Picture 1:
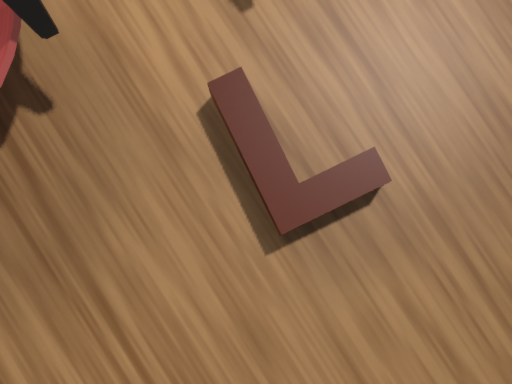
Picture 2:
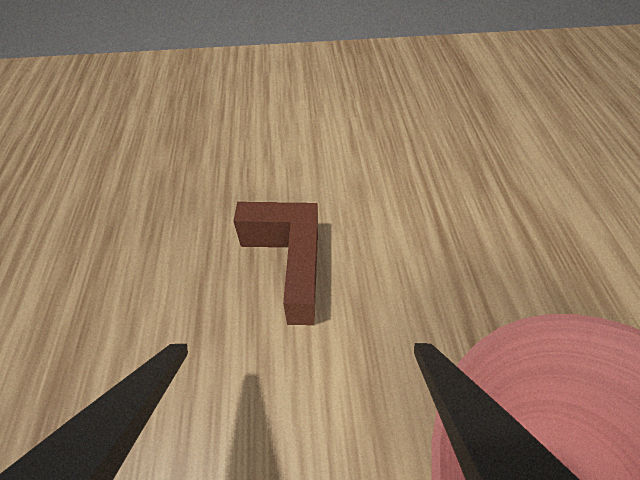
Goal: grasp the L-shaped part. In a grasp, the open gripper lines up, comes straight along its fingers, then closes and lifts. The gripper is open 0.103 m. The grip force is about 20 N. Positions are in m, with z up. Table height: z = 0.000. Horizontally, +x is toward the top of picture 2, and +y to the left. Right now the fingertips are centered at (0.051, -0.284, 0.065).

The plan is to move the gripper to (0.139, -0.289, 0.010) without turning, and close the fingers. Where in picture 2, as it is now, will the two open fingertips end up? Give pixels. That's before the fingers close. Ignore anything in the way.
(241, 256) and (389, 255)

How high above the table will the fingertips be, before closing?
0.010 m

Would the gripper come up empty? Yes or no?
No

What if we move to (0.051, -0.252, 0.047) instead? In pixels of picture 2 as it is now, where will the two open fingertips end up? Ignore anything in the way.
(133, 362) and (343, 361)

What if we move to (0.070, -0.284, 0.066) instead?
(195, 310) and (408, 309)

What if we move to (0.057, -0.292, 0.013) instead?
(229, 371) and (410, 371)

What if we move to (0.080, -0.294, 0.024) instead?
(233, 327) and (411, 326)

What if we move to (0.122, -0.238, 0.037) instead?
(148, 255) and (315, 254)

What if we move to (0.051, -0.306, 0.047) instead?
(242, 361) and (452, 361)

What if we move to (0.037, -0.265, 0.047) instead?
(151, 391) and (370, 391)

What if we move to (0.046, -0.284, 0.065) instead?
(185, 358) and (415, 358)
